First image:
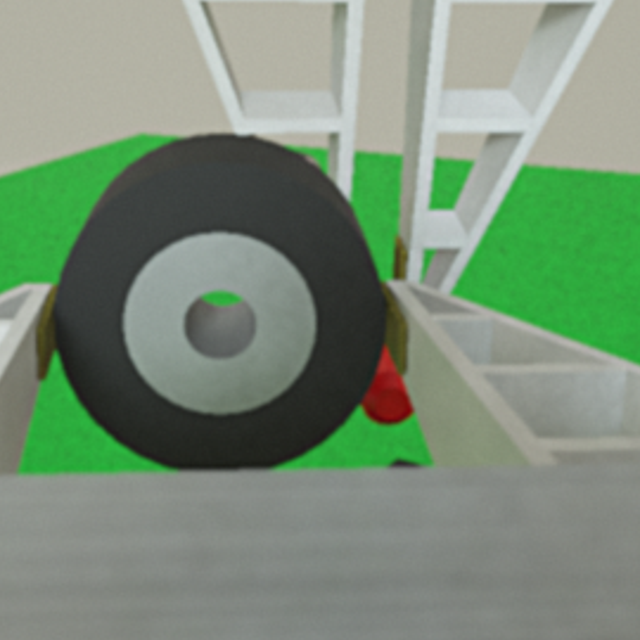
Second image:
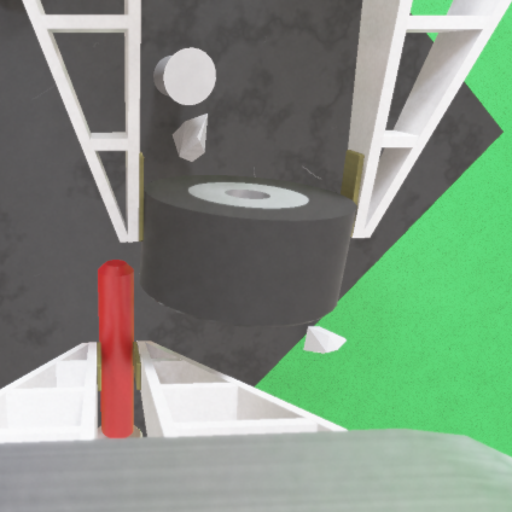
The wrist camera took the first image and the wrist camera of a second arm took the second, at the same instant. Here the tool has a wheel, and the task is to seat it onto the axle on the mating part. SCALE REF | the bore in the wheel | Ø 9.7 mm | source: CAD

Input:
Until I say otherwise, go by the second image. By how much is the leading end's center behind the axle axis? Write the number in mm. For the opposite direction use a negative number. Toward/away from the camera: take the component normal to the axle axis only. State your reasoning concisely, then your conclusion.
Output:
The second image: leading end at x=235, y=287, axle at x=115, y=263
The first image: leading end at x=223, y=275, axle at x=392, y=403
Let g be the gap along the axis, d the offset away from the second image's camera, and s the offset to the right in the second image
s ≈ 29.4 mm
In the second image it looks -5.8 mm out along the axis: 0.94 g + 0.33 d - 0.03 s = -5.8
In the first image it looks -27.0 mm out along the axis: 0.44 g + 0.77 d - 0.45 s = -27.0
Solving: g = 1.3 mm, d = -18.6 mm
Answer: -18.6
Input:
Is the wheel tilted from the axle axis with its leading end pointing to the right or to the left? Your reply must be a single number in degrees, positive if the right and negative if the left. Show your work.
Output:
Leading end at x=235, y=287
20 mm back along its center line: x=246, y=200
If it were straight, that would be at x=242, y=200
The difference has a component of 4.6 px to the right
At about 4.72 px/mm, that's 4.6 / 4.72 = 1.0 mm
Its back end leans asin(1.0 / 20) = 3° that way, so its leading end points to the left
Answer: -3
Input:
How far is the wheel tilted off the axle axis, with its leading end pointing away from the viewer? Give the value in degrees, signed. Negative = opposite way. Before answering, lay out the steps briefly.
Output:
Leading end at x=235, y=287
20 mm back along its center line: x=246, y=200
If it were straight, that would be at x=242, y=200
The difference has a component of 0.2 px away from the viewer
At about 1.17 px/mm, that's 0.2 / 1.17 = 0.2 mm
Its back end leans asin(0.2 / 20) = 1° that way, so its leading end points toward the viewer
Answer: -1
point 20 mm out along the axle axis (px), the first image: x=416, y=463
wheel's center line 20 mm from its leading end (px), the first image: x=220, y=321
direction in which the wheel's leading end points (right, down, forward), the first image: [0.00, -0.25, 0.97]
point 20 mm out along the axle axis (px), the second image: x=114, y=186
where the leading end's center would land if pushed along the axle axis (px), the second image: x=235, y=292
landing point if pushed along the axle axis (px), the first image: x=223, y=272
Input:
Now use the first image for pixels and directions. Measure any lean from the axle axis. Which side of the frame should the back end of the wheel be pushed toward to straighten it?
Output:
Right
